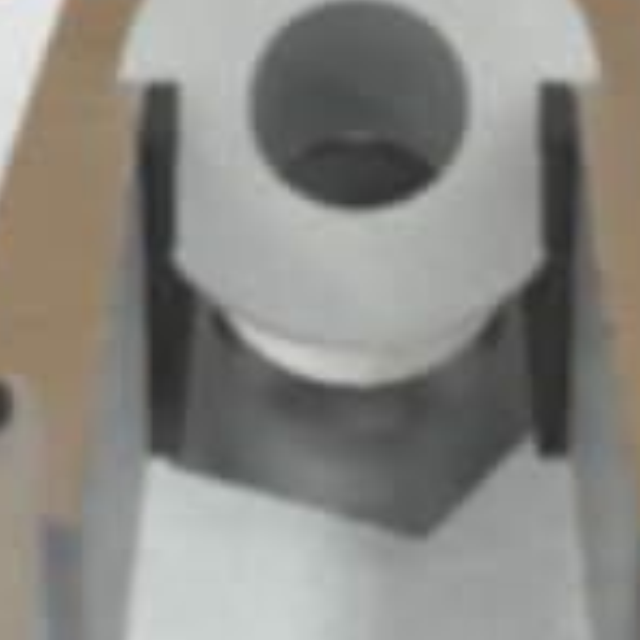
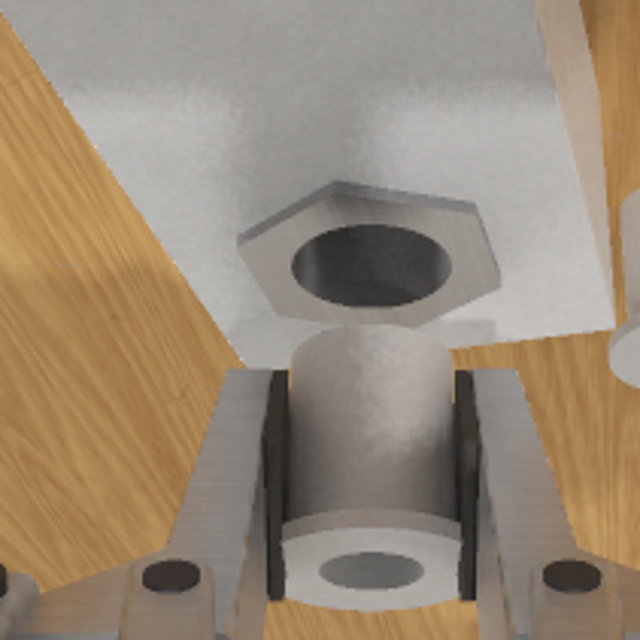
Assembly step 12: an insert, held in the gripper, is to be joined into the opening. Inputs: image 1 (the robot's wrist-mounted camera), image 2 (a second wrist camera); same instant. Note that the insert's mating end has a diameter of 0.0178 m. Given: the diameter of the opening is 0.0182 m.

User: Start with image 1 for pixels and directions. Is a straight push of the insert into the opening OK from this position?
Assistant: Yes. It's lined up and straight, so slide it straight in.
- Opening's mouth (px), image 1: (359, 282)
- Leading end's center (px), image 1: (358, 228)
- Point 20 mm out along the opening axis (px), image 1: (359, 194)
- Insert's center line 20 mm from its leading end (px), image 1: (358, 128)
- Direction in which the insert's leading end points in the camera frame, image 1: [0.00, 0.29, 0.96]
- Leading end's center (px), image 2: (371, 363)
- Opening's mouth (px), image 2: (371, 268)
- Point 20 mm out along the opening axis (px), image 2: (371, 427)
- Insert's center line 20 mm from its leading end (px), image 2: (371, 532)
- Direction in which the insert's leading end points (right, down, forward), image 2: [0.00, -0.90, 0.44]
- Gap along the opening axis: 12 mm
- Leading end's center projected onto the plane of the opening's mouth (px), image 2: (371, 268)
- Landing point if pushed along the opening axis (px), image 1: (358, 280)
